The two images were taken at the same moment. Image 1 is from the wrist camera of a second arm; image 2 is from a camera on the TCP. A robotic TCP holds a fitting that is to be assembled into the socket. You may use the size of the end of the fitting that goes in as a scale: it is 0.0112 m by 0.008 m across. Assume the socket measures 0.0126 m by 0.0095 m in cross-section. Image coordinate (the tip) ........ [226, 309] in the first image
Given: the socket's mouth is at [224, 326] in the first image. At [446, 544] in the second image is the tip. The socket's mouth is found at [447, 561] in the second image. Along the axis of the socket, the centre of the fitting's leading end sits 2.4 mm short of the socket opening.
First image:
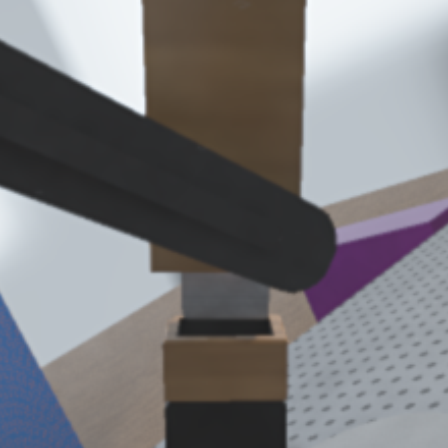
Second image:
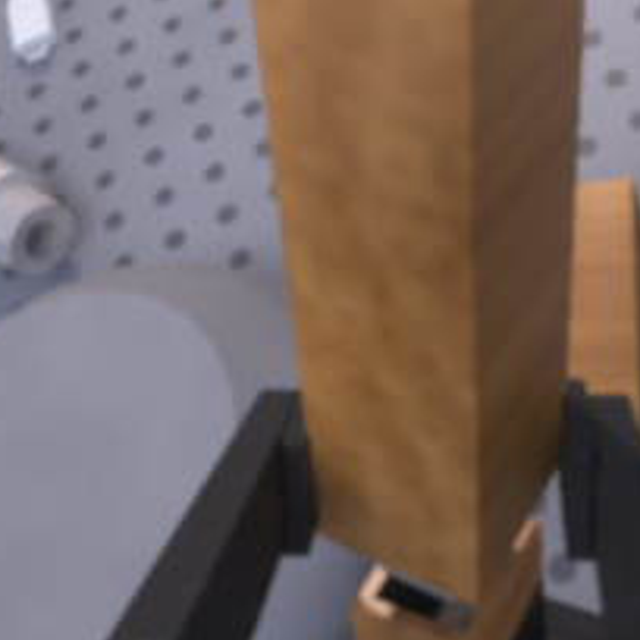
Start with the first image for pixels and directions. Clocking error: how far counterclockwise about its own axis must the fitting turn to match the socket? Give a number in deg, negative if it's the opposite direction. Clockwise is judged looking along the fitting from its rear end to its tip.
2
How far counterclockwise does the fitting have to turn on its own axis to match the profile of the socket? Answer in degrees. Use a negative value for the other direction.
2
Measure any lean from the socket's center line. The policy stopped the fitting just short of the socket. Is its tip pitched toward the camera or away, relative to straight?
Its tip is pitched away from the camera.
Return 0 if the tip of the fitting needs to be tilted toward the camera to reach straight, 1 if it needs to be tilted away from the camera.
0
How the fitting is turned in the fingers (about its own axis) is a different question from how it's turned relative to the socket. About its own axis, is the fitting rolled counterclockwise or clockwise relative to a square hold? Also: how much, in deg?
clockwise, 26°
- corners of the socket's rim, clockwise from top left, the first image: [178, 317], [269, 317], [274, 336], [175, 337]
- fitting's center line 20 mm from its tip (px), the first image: [226, 156]
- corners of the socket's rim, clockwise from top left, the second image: [432, 498], [519, 527], [464, 633], [372, 598]
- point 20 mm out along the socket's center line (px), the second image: [430, 413]
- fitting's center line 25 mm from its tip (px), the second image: [439, 353]
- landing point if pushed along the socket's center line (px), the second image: [448, 560]
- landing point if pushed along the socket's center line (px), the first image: [226, 326]
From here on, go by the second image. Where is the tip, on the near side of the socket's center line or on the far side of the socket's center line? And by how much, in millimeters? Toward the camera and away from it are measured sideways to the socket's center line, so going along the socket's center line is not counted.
far side, 0.2 mm
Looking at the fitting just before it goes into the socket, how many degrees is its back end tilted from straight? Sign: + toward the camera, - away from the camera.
+2°
